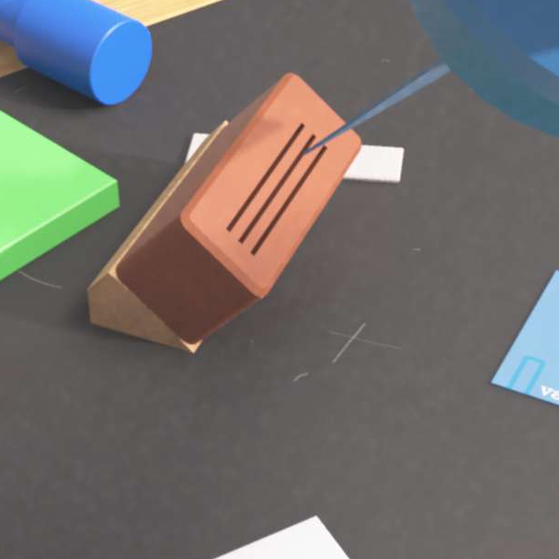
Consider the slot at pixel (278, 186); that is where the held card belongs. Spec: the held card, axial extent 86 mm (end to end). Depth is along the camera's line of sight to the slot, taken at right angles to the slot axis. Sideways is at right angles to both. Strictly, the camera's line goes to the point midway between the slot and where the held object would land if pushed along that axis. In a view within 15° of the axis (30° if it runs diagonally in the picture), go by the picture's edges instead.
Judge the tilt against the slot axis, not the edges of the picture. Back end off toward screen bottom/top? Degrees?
Toward screen bottom, 2°
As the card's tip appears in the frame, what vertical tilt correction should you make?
Tip tilted down
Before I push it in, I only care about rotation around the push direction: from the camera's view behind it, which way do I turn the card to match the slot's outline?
Counterclockwise
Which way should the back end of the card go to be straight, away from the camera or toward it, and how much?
Away from the camera, 11 degrees.
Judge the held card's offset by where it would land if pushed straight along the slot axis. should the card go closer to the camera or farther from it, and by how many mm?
farther from the camera, 1.7 mm
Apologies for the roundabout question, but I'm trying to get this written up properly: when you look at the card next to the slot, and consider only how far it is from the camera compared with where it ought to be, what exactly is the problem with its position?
It's too close to the camera
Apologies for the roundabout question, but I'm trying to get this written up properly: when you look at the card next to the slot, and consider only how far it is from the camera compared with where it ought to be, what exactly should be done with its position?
Move it farther from the camera
